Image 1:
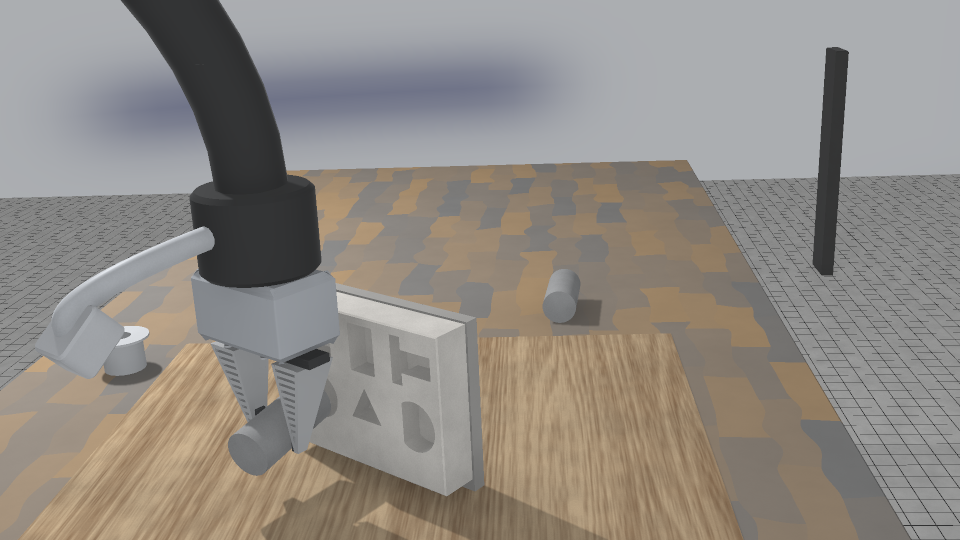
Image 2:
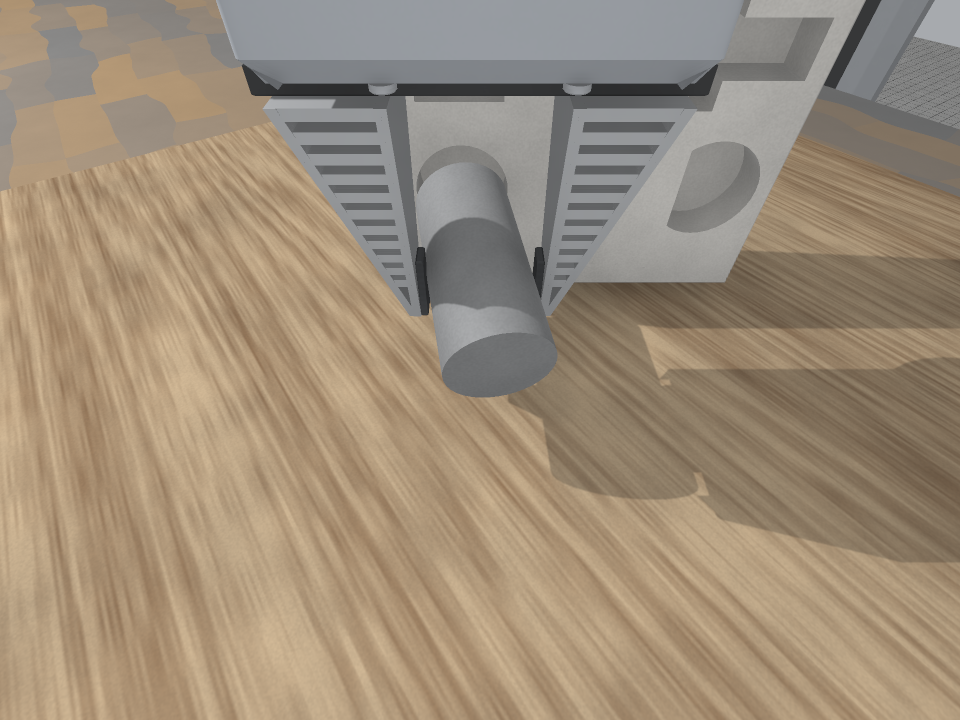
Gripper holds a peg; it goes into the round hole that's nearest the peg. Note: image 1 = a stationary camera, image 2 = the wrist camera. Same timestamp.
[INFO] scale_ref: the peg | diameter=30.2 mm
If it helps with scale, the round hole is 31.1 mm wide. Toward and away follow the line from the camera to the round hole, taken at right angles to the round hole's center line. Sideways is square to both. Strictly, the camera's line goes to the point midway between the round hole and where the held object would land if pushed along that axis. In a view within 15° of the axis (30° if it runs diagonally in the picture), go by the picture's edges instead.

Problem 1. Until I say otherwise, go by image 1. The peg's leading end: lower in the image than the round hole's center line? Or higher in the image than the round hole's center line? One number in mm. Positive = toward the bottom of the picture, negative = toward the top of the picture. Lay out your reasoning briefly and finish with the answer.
Tip at (312, 399), round hole at (321, 394)
Gap along the axis ≈ 8.1 mm
Pushed straight in, it lands at (321, 394)
Its miss has a component of 0.1 px toward the top of the picture
Scale that way ≈ 1.51 px/mm
Offset = 0.1 / 1.51 = 0.1 mm
So: -0.1
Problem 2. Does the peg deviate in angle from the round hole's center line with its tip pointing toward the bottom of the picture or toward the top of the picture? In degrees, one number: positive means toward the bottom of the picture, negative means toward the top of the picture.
-12
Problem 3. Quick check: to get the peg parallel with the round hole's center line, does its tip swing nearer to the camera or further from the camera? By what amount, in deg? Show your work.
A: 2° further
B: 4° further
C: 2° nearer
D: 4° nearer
Tip at (312, 399)
50 mm back along its center line: (263, 441)
If it were straight, that would be at (251, 428)
The difference has a component of 3.5 px nearer to the camera
At about 0.89 px/mm, that's 3.5 / 0.89 = 3.9 mm
Its rear end leans asin(3.9 / 50) = 4° that way, so its tip points further from the camera
So: D
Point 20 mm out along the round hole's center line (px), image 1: (298, 405)
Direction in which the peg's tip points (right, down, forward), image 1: [0.47, -0.42, 0.78]
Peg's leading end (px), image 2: (461, 203)
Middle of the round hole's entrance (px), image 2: (462, 190)
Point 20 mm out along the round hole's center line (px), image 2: (460, 223)
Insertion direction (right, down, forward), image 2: [0.00, -0.76, 0.66]
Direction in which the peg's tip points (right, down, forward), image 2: [-0.17, -0.83, 0.54]
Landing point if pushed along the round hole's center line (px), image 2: (462, 190)
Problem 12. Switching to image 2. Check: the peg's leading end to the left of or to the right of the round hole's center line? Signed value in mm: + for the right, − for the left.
0.0
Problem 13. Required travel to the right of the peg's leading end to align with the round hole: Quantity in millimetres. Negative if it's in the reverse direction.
0.0
